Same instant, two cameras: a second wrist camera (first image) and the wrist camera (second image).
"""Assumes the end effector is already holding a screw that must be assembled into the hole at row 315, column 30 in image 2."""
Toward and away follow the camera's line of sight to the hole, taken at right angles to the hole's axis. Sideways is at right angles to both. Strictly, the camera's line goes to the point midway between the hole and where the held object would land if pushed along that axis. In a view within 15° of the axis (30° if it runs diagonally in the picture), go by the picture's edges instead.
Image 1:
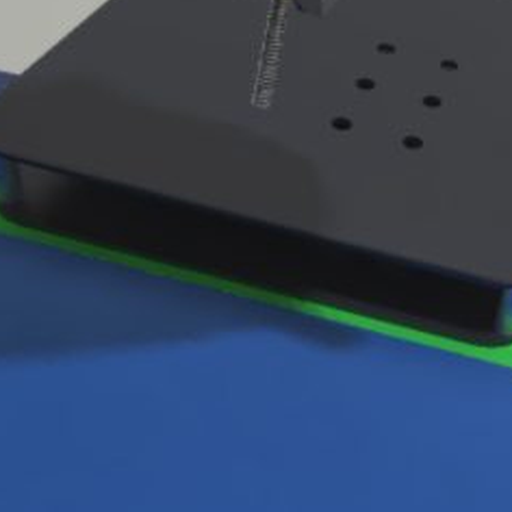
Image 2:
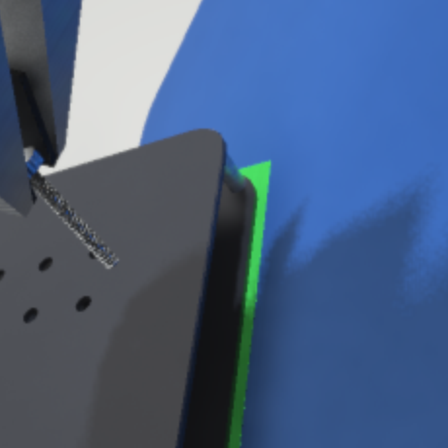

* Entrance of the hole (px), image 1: (365, 84)
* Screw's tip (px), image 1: (260, 103)
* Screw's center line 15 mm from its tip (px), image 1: (274, 31)
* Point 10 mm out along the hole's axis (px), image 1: (368, 46)
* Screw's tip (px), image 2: (112, 263)
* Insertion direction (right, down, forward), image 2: [0.42, 0.52, 0.74]
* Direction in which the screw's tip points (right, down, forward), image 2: [0.49, 0.61, 0.62]
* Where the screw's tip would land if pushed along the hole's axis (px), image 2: (161, 314)
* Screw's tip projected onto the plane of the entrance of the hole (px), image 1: (260, 181)
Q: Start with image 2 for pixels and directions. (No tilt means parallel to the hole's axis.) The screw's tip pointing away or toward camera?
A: toward
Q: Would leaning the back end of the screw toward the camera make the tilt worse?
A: No
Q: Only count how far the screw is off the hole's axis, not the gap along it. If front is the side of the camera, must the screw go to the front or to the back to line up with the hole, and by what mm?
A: To the back, 33.3 mm.
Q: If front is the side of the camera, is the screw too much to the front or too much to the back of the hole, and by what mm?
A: Too much to the front, 33.3 mm.
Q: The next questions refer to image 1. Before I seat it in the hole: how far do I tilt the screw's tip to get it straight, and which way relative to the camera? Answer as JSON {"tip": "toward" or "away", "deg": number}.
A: {"tip": "away", "deg": 2.7}
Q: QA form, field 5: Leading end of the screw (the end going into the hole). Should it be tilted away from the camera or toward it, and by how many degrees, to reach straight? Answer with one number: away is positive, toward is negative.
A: 2.7°
